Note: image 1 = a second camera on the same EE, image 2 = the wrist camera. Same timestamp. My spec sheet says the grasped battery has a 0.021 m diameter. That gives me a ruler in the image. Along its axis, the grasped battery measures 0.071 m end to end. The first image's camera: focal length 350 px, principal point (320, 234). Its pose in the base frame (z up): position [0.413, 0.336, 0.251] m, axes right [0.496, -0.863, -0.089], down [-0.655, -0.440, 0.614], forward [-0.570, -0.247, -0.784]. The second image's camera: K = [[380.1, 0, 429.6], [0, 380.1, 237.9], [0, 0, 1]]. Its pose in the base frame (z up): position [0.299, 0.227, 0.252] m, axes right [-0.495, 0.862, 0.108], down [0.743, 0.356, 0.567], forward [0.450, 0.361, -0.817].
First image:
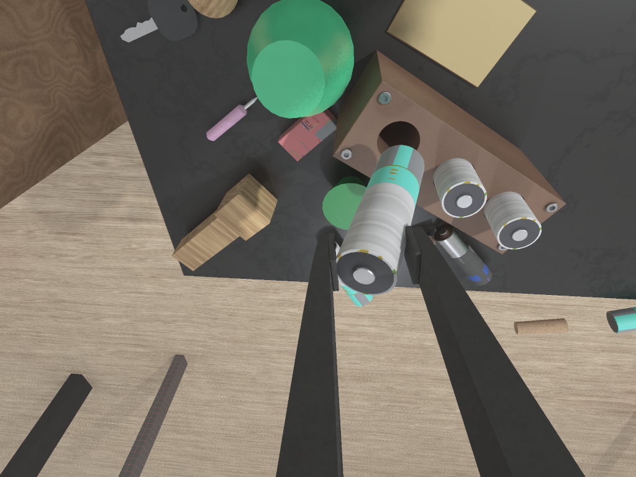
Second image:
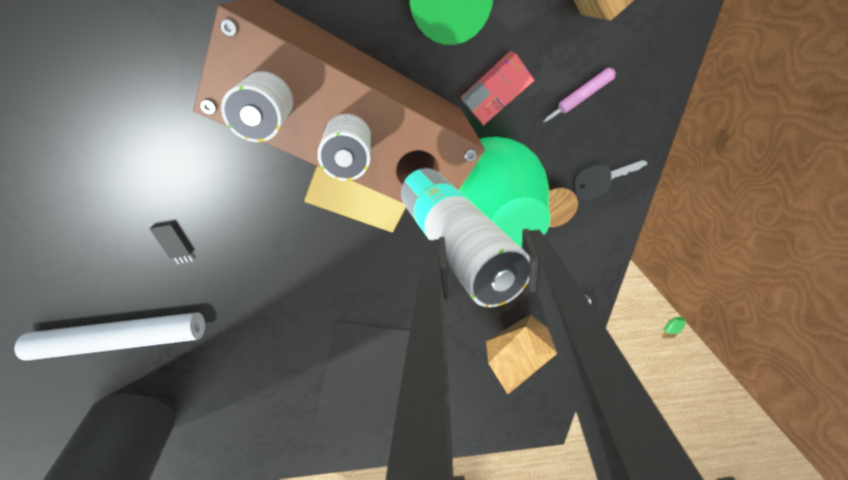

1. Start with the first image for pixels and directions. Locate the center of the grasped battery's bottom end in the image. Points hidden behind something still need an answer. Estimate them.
(401, 165)
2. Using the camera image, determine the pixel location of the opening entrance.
(398, 142)
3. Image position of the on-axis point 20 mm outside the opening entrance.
(401, 159)
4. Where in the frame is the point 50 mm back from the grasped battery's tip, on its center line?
(377, 234)
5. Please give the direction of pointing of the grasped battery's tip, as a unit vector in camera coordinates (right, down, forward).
[0.33, -0.64, 0.70]
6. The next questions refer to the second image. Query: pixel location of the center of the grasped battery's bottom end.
(423, 190)
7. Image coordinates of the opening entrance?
(417, 170)
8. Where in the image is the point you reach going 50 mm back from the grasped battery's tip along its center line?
(472, 246)
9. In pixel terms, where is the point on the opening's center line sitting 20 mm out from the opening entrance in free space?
(421, 189)
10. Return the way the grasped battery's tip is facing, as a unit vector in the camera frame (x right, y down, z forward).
[-0.35, -0.47, 0.81]
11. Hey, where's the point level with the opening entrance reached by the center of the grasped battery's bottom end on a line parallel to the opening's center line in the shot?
(418, 168)
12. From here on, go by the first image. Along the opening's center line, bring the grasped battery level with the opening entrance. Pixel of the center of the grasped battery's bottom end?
(396, 144)
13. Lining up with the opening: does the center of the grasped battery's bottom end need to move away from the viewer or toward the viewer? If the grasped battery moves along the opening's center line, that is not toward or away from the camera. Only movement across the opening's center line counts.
Toward
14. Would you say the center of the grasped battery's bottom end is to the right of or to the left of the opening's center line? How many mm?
Left, 1 mm
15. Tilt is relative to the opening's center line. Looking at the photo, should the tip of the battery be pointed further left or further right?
It should be pointed further left.
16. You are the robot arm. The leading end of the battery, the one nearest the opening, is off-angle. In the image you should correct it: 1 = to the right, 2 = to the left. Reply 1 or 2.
2
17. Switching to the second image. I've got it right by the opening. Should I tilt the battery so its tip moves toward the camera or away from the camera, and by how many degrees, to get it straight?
Tip toward the camera, 1.9°
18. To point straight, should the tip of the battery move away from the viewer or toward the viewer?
toward
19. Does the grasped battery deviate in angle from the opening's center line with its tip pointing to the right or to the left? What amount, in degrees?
Left, 14.6°
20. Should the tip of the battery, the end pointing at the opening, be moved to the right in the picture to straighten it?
Yes
